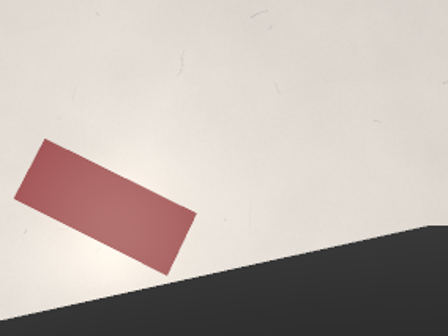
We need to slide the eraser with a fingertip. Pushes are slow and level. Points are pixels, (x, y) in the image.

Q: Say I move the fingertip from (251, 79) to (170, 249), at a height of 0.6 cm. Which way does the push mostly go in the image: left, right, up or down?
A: down

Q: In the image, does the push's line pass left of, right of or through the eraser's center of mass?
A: Right of it

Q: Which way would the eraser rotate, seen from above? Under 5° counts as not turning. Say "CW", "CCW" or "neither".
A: CW
